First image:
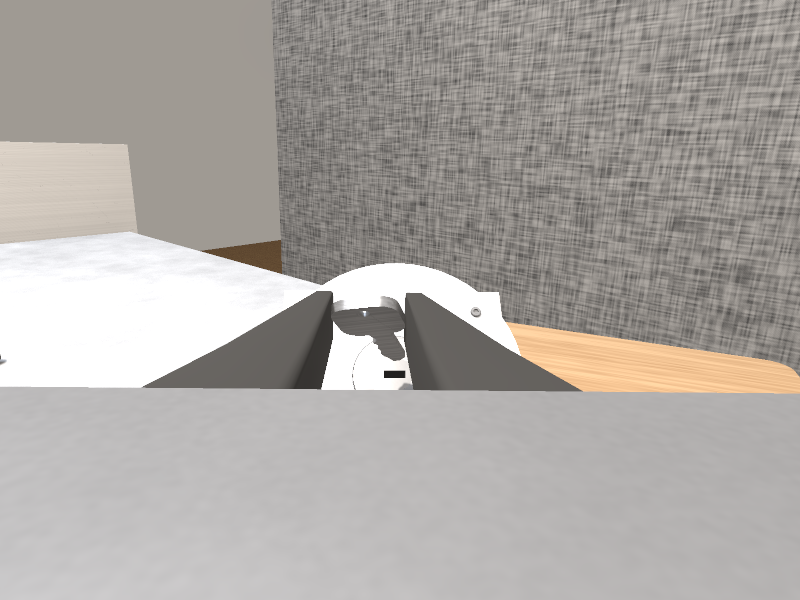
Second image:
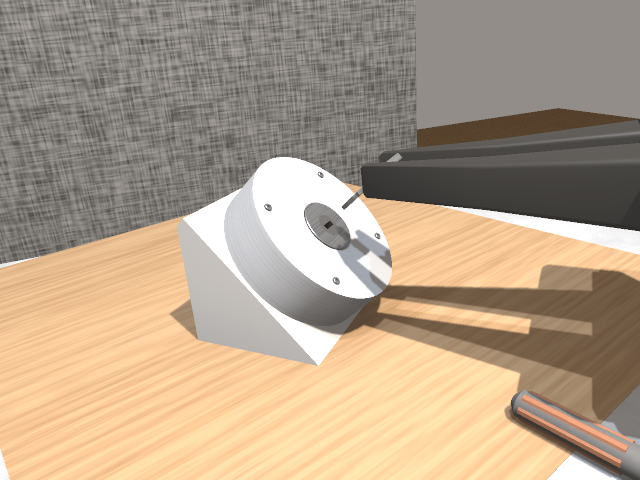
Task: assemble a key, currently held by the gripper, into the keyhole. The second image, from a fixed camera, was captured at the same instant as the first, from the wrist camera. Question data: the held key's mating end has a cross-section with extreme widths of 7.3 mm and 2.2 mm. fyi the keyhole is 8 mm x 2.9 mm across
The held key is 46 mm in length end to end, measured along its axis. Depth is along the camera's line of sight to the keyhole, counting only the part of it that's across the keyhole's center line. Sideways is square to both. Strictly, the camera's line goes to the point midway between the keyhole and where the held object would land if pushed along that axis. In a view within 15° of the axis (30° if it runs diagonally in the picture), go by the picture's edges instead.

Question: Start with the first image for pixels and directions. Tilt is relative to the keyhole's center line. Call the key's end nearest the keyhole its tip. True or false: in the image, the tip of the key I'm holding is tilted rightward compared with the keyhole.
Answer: True

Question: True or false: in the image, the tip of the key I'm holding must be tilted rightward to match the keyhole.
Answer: False

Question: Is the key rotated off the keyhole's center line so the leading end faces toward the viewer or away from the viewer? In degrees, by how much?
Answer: Away, 4°

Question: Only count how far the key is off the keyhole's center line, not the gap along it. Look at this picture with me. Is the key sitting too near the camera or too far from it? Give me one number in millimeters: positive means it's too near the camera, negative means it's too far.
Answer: -1.0 mm

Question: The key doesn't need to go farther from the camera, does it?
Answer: No, it doesn't.
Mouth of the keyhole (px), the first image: (394, 374)
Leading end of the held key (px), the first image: (396, 357)
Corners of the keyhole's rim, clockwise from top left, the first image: (383, 370), (405, 370), (405, 377), (383, 378)
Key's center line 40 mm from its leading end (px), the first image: (364, 311)
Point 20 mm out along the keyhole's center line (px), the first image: (397, 354)
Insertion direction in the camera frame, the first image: [-0.06, 0.46, 0.89]
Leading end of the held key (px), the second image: (343, 207)
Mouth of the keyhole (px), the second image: (328, 224)
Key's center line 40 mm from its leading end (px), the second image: (386, 166)
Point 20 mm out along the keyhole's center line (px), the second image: (351, 202)
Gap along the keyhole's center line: 14.4 mm
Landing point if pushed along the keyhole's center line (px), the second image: (327, 223)
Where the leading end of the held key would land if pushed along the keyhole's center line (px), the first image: (394, 371)
